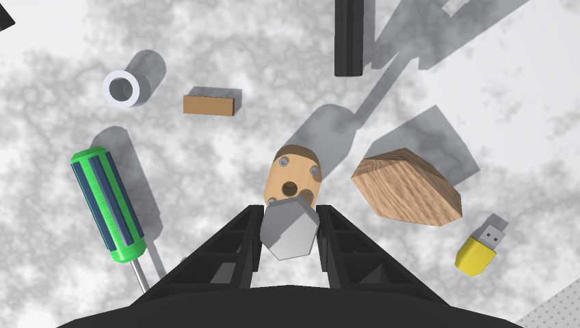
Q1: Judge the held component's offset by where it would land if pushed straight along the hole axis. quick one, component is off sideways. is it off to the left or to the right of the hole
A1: to the right
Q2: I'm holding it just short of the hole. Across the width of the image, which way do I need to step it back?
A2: To the left.
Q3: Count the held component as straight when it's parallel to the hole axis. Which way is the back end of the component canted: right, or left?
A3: It's canted left.
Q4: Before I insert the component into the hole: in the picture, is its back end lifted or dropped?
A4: Lifted
